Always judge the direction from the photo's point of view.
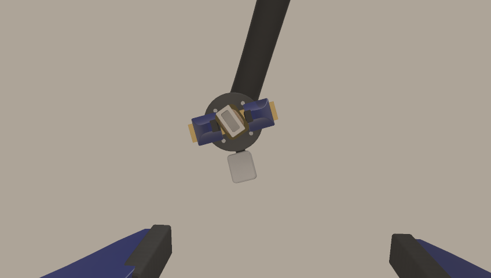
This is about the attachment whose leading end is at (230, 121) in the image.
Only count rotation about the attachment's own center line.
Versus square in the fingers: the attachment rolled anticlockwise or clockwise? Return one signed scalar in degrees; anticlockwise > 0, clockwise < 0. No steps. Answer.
+20
